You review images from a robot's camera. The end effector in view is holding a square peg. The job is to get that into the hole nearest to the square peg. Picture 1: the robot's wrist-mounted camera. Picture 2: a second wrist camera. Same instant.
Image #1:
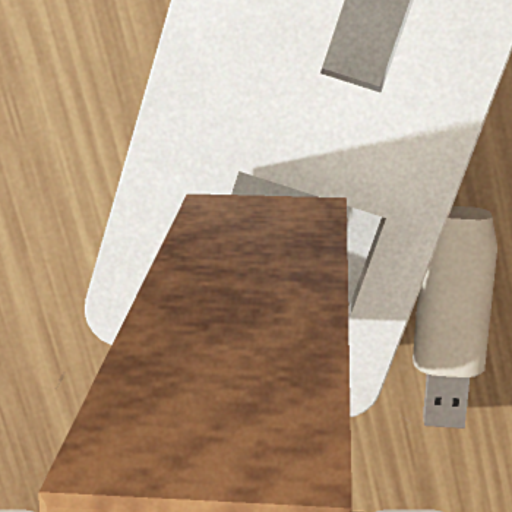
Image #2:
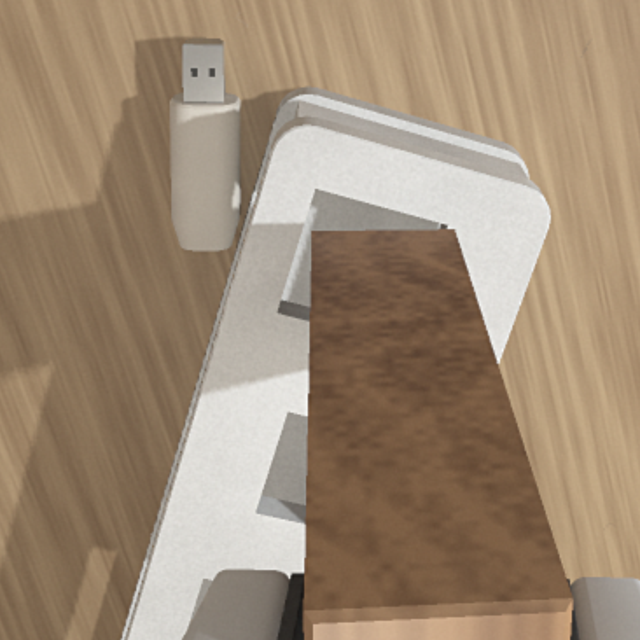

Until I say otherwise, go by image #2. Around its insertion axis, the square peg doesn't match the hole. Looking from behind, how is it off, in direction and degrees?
Counter-clockwise by 17°
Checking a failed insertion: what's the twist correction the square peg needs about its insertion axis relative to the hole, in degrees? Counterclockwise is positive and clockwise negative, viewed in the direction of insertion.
-17°
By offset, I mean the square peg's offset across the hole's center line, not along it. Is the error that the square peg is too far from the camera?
Yes
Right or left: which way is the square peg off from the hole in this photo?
It's off to the right.
